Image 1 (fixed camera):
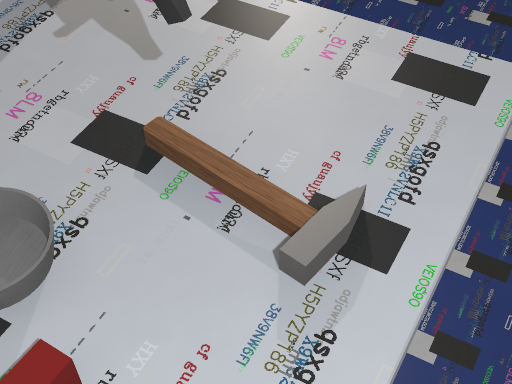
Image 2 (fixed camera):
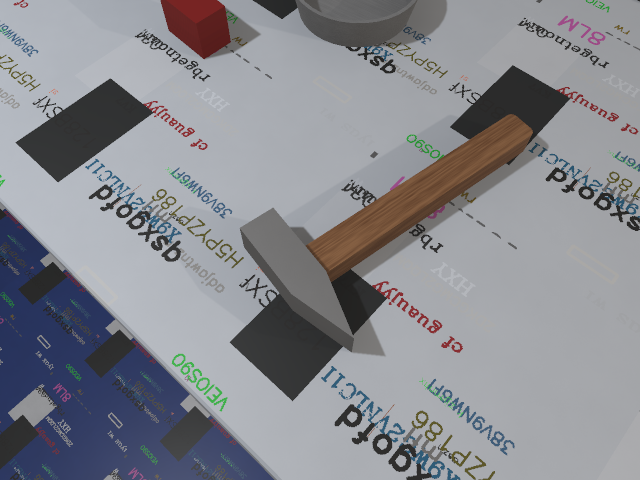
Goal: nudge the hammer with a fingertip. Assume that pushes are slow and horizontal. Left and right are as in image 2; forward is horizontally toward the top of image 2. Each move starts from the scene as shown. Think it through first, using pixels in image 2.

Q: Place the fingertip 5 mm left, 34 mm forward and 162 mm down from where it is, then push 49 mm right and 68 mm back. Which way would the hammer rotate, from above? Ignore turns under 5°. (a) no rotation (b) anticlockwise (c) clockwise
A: Center of mass: (309, 262)
Path: (450, 134) to (525, 204)
Looking along the push, its line passes 163 mm left of the center of mass.
Pushing on the left turns it clockwise.
Answer: c

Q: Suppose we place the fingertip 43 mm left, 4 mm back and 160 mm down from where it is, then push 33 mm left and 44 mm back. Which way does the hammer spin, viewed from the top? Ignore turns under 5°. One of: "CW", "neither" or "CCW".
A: Center of mass: (309, 262)
Path: (407, 170) to (367, 218)
Looking along the push, its line passes 11 mm left of the center of mass.
Pushing on the left turns it clockwise.
Answer: CW

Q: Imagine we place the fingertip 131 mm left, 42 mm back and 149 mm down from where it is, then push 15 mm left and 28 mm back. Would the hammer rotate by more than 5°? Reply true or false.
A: Center of mass: (309, 262)
Path: (292, 203) to (269, 237)
Looking along the push, its line passes 32 mm right of the center of mass.
Pushing on the right turns it counterclockwise.
Answer: true

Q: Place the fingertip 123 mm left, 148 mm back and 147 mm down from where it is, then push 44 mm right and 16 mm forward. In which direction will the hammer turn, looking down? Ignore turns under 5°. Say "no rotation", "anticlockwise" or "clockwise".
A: Center of mass: (309, 262)
Path: (301, 341) to (369, 317)
Looking along the push, its line passes 56 mm right of the center of mass.
Pushing on the right turns it counterclockwise.
Answer: anticlockwise

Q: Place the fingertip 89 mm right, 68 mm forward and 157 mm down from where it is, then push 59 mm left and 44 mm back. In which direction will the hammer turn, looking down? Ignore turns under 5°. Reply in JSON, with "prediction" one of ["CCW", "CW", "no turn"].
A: Center of mass: (309, 262)
Path: (558, 99) to (496, 139)
The line of the push goes through the center of mass.
That leaves almost no lever to turn it.
Answer: {"prediction": "no turn"}
